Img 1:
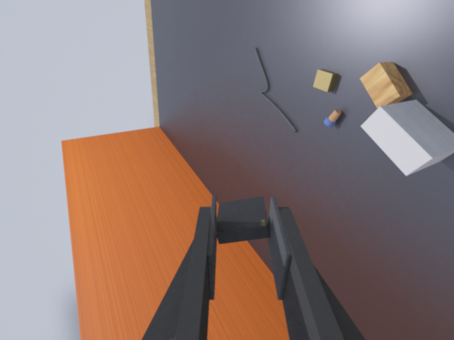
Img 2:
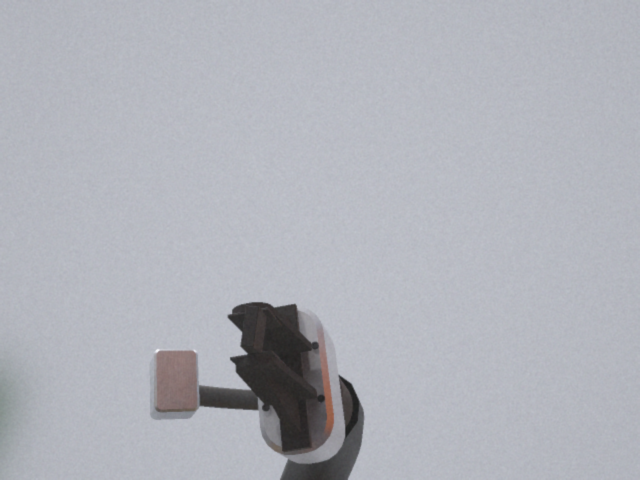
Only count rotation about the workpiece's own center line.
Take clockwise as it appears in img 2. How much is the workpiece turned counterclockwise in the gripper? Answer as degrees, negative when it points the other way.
-13
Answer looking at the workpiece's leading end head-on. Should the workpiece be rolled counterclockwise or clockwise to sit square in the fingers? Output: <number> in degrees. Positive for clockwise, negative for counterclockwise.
-13
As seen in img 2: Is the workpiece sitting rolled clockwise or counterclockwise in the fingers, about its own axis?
Clockwise
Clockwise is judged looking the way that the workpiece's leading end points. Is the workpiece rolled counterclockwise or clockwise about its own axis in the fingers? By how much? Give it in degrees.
13 degrees counterclockwise
